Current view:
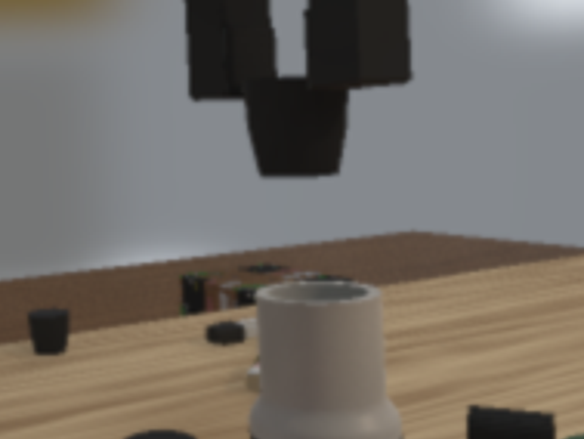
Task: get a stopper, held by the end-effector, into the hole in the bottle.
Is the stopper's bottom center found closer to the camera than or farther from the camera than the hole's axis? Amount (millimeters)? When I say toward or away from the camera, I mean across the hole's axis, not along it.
Hard to tell from this view: somewhere between 8.0 mm closer and 10.0 mm farther. I'd look again from closer, or from another side.
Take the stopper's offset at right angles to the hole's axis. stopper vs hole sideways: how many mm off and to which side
3.2 mm, left
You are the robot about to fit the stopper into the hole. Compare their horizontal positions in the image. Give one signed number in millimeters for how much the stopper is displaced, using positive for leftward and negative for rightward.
+3.2 mm
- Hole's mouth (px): (317,291)
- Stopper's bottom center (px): (299,174)
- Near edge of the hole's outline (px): (318,301)
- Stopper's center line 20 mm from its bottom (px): (295,95)
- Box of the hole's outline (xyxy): [267, 283, 369, 301]
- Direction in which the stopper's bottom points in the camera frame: [0.05, 1.00, 0.04]
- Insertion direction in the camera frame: [0.05, 1.00, 0.01]
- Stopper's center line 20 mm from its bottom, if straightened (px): (295,95)
